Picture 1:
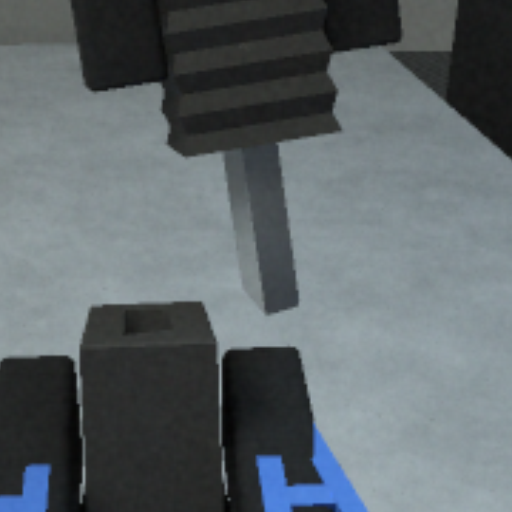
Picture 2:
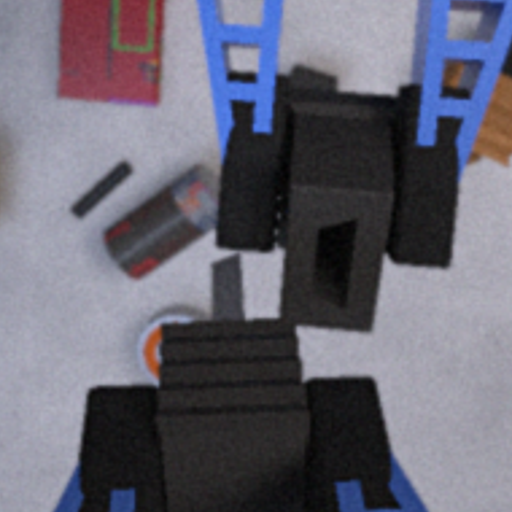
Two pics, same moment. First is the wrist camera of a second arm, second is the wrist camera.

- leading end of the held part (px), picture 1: (271, 299)
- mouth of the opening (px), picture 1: (147, 320)
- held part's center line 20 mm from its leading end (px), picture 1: (248, 138)
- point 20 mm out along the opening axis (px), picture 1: (140, 150)
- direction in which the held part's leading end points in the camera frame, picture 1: [0.16, 0.97, 0.16]
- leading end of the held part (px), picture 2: (227, 292)
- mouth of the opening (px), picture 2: (333, 263)
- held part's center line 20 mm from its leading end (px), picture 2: (230, 377)
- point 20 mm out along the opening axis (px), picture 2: (331, 354)
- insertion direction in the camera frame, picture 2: [0.11, -0.57, 0.82]
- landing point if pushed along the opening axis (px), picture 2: (227, 289)
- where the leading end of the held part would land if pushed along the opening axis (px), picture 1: (271, 306)
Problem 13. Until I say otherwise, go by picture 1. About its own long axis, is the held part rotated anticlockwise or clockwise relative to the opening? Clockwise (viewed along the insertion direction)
anticlockwise
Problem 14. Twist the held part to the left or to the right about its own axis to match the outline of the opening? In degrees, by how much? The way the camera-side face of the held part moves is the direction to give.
4.5° left
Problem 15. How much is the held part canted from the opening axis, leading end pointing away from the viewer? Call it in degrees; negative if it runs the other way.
4.3
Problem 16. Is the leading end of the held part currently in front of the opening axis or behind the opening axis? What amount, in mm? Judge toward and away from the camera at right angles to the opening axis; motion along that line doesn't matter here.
7.5 mm behind
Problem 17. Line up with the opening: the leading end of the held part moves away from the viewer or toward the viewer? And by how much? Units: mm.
7.5 mm toward
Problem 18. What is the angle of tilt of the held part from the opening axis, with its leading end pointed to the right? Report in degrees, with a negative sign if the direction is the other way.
6.4
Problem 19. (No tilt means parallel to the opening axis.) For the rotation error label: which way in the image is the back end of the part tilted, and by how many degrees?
Left, 6.4°
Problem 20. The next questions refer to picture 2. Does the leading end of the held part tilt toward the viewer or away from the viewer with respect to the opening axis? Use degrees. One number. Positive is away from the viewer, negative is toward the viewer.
3.9
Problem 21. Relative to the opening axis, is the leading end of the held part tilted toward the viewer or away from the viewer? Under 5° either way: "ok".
ok
